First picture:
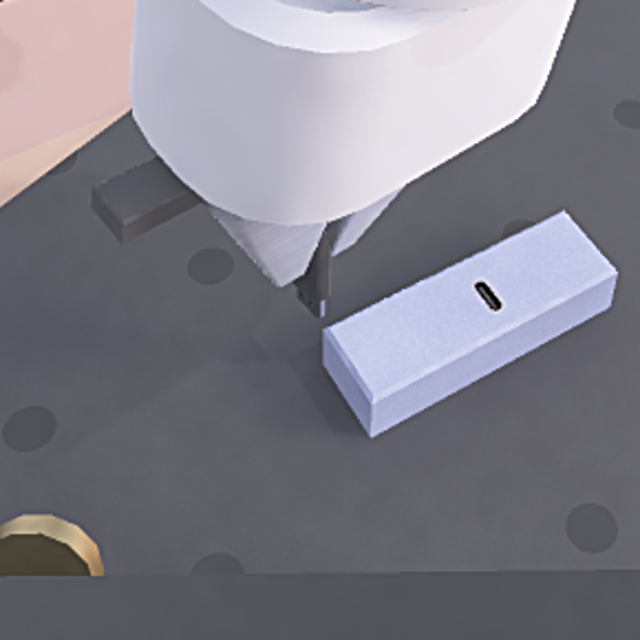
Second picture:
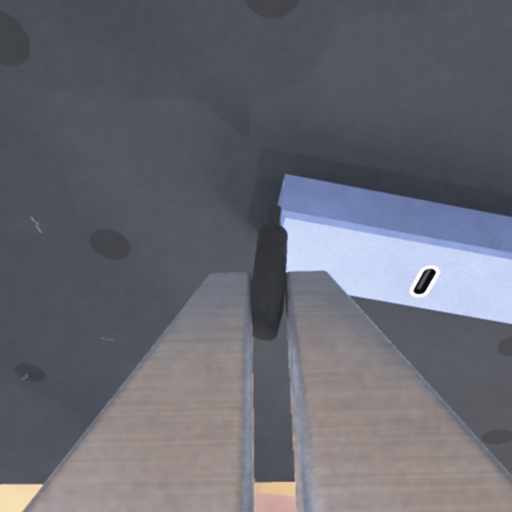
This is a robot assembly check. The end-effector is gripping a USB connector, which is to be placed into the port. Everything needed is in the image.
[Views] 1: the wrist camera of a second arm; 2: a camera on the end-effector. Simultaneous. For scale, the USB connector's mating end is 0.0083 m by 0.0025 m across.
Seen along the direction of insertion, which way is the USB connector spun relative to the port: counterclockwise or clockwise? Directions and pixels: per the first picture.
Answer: It's spun counterclockwise.
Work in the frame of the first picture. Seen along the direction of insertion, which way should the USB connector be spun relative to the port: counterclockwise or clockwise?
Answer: It should be spun clockwise.
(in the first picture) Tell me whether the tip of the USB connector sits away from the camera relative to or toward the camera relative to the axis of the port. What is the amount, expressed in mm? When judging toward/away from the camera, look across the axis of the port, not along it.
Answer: toward, 8 mm
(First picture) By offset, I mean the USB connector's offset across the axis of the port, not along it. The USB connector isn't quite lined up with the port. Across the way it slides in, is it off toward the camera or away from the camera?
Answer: toward
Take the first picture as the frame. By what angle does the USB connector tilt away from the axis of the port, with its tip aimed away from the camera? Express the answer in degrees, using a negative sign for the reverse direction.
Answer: 0
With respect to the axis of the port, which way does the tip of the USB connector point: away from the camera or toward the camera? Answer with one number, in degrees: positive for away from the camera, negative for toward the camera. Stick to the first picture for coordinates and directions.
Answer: 0
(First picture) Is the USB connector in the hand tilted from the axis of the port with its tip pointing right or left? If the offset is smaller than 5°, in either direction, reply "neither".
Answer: neither
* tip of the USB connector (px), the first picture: [311, 305]
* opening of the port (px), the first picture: [488, 295]
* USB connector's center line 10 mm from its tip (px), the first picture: [310, 277]
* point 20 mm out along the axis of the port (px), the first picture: [494, 241]
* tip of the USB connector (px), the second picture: [275, 220]
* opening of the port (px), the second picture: [424, 281]
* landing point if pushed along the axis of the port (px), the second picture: [277, 202]
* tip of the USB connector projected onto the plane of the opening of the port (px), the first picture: [311, 321]
